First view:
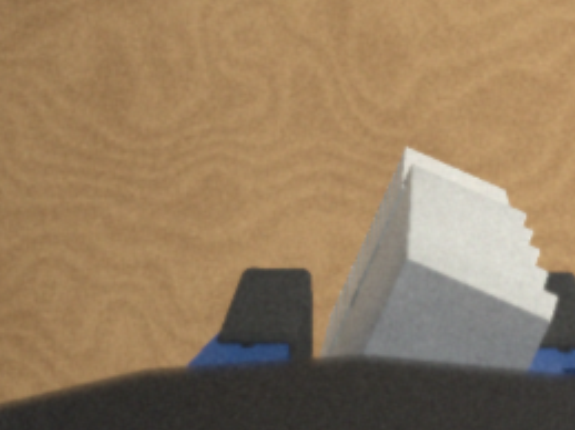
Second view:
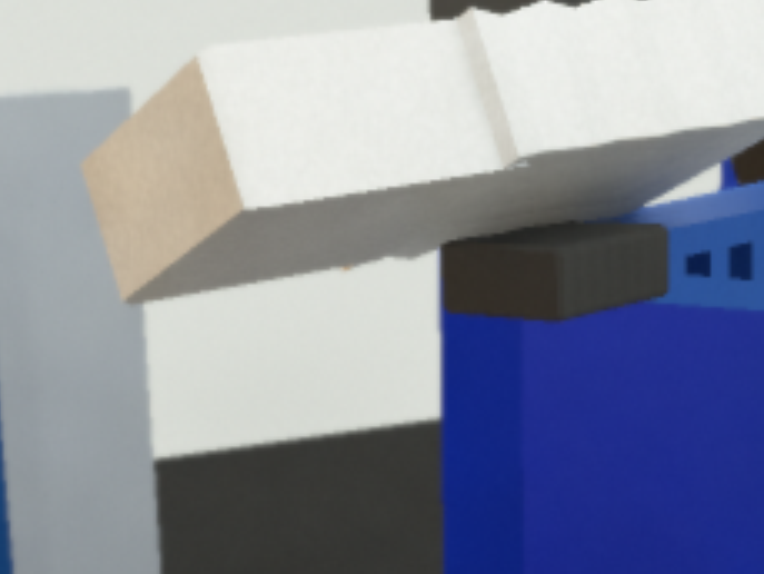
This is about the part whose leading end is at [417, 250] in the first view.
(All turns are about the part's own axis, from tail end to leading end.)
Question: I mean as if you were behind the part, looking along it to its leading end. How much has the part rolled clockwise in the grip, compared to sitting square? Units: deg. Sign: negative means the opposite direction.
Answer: +23
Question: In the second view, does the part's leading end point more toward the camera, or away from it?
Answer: toward
